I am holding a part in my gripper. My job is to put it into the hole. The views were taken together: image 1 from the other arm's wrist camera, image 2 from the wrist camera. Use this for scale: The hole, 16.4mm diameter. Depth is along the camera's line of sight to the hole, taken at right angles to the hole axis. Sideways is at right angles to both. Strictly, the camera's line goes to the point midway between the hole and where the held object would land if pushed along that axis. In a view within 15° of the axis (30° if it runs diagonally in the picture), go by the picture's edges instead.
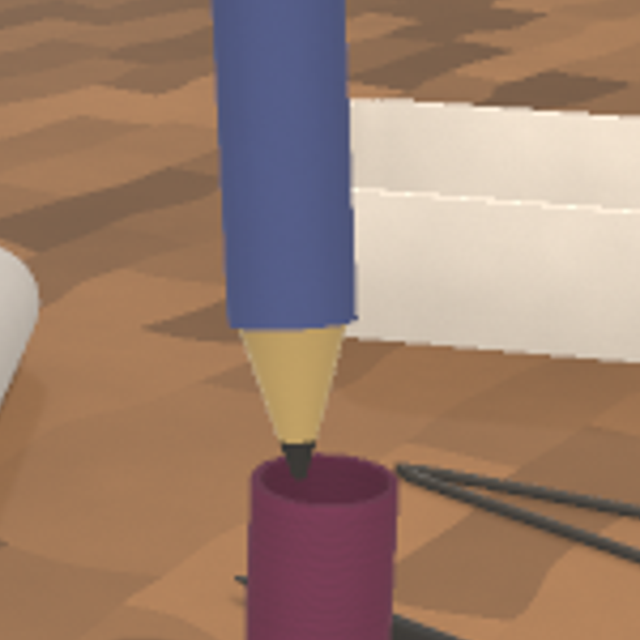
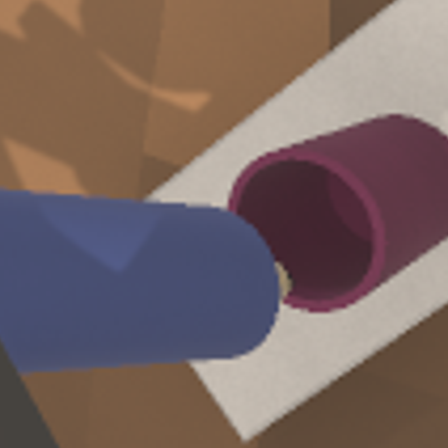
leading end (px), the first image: [299, 478]
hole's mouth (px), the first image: [325, 479]
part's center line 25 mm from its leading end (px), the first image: [290, 276]
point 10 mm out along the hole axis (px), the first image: [328, 405]
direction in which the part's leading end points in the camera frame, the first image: [0.04, 0.98, 0.19]
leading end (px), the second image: [287, 281]
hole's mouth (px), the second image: [303, 229]
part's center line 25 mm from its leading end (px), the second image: [187, 280]
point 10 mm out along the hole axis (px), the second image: [278, 241]
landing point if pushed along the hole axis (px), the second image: [292, 278]
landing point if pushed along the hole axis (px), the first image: [298, 494]
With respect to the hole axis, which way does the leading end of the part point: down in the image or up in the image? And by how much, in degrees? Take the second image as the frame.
11° down
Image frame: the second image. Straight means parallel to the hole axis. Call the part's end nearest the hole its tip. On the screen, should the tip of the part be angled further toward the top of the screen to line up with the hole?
Yes
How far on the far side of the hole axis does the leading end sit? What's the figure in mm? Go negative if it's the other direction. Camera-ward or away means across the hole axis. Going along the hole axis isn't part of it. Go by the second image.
+4.6
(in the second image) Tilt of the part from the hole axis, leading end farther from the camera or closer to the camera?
closer
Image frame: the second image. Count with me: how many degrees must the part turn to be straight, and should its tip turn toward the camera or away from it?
2 degrees, away from the camera.
